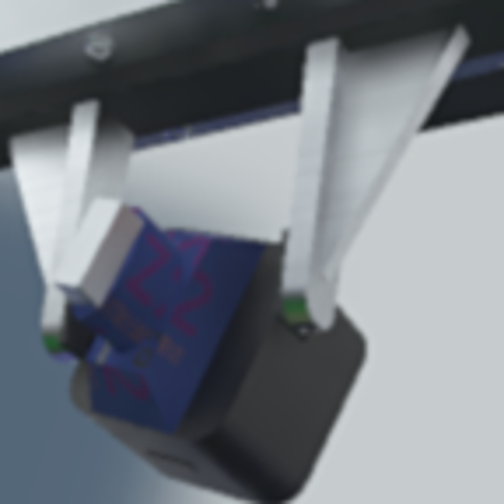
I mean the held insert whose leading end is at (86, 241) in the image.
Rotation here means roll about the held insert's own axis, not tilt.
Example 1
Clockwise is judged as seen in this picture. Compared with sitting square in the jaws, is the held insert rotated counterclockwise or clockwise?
Clockwise
